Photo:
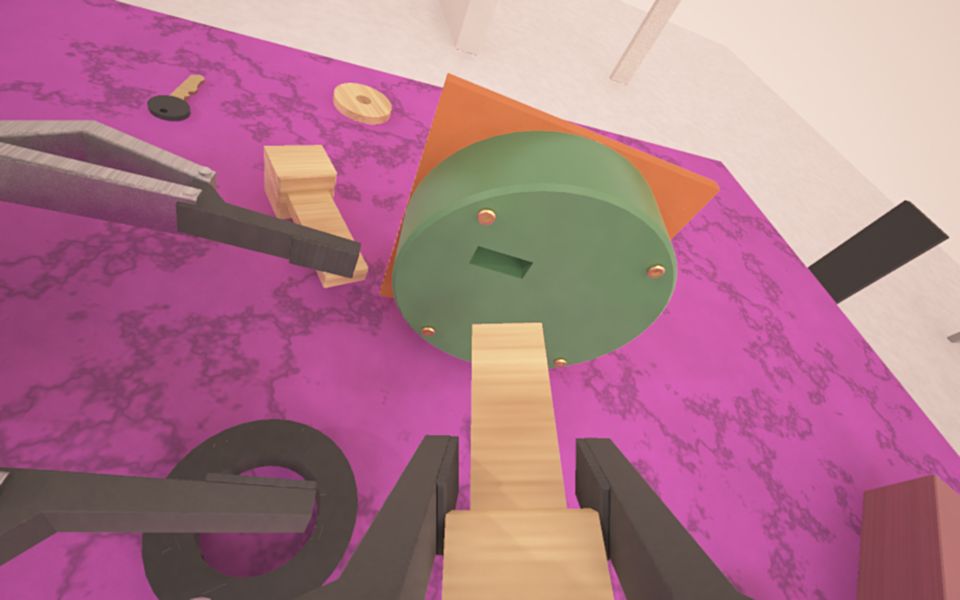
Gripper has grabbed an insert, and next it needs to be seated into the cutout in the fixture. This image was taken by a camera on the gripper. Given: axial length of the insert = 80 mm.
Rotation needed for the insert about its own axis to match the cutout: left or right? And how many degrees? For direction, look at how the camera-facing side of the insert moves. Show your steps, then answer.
Across its leading end, its midline runs from (474, 332) to (538, 330)
Matched to the cutout, that would run from (476, 324) to (535, 338)
So it's rolled about 23° left
So: right, 23°
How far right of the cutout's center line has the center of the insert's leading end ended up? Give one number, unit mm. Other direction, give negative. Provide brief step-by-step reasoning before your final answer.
Leading end at (506, 331), cutout at (501, 263)
Gap along the axis ≈ 33.1 mm
Pushed straight in, it lands at (505, 255)
Its miss has a component of 4.8 px right
Scale that way ≈ 2.78 px/mm
Offset = 4.8 / 2.78 = 1.7 mm
So: 1.7
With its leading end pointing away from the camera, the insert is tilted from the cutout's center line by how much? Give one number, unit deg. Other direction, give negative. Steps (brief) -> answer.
If it were straight, the insert would be seen about 55° from end-on
It's seen about 51° from end-on
Its tail end leans 55 - 51 = 4° toward the camera, so its leading end points away from the camera
So: 4
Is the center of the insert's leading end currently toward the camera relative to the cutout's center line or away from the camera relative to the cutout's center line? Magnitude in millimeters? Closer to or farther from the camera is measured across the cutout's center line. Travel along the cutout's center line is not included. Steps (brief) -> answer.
Leading end at (506, 331), cutout at (501, 263)
Gap along the axis ≈ 33.1 mm
Pushed straight in, it lands at (505, 255)
Its miss has a component of 7.6 px toward the camera
Scale that way ≈ 1.96 px/mm
Offset = 7.6 / 1.96 = 3.9 mm
So: toward, 3.9 mm
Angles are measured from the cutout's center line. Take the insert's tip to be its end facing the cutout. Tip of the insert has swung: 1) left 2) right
1
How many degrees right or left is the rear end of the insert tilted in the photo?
2° right.
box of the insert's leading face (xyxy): [474, 322, 539, 340]
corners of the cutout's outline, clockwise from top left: (478, 245), (533, 262), (522, 278), (468, 263)
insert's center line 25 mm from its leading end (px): (511, 404)
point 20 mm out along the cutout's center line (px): (501, 306)
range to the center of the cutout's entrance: 15.5 cm
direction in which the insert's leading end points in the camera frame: [0.00, -0.72, 0.69]
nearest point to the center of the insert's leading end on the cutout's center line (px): (501, 338)
